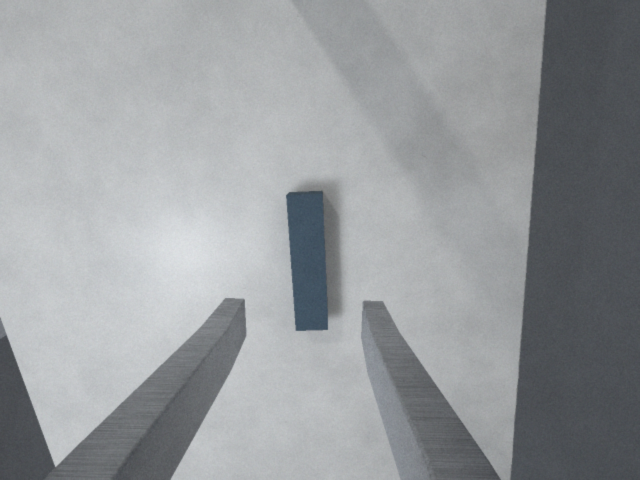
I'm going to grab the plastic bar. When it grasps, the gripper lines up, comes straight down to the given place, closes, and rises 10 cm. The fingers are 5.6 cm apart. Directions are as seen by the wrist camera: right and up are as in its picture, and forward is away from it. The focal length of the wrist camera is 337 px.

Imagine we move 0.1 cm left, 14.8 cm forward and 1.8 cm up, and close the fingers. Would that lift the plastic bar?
Yes

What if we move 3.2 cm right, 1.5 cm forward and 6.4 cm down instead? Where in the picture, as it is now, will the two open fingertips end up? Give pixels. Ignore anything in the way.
(312, 432) and (419, 434)

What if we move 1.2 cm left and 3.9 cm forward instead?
(239, 302) and (332, 304)

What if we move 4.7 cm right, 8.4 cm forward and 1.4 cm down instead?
(335, 310) and (412, 311)

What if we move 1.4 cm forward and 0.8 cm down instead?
(251, 327) and (358, 329)

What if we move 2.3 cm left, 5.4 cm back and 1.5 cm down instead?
(137, 403) and (311, 407)

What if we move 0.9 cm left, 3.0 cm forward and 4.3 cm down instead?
(241, 380) and (339, 382)

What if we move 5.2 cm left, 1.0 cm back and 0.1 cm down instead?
(126, 324) and (249, 327)

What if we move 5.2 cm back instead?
(210, 354) and (381, 357)
